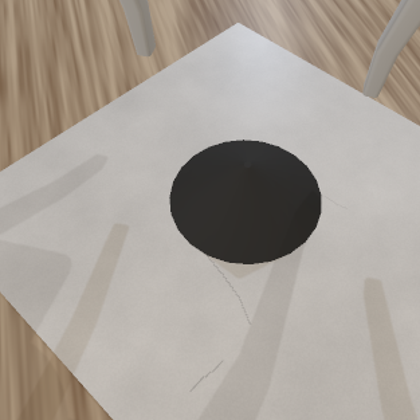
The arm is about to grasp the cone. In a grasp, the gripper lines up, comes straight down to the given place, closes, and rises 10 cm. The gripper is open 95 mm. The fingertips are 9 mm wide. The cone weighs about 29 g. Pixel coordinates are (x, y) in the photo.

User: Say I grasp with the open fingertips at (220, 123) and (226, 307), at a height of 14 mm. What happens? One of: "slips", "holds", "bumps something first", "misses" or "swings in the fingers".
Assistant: slips
